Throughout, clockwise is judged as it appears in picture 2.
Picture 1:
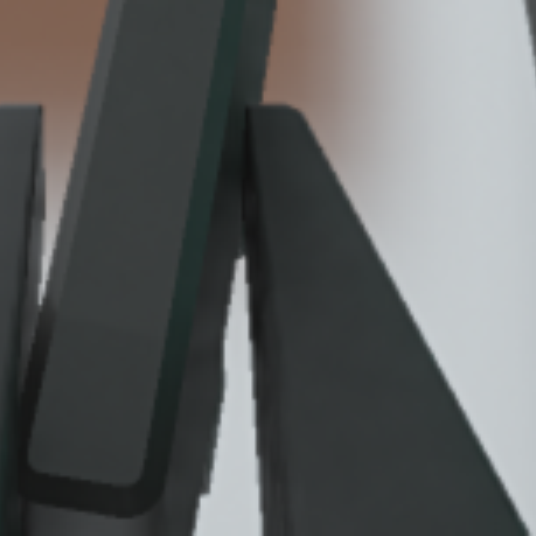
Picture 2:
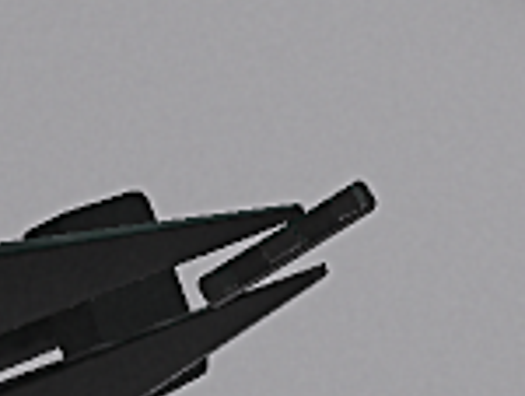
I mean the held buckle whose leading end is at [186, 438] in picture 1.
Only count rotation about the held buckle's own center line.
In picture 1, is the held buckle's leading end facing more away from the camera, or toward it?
away

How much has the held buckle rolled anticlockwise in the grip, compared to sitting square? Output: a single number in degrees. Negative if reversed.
10

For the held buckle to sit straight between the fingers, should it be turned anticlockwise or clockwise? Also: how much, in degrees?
10° clockwise
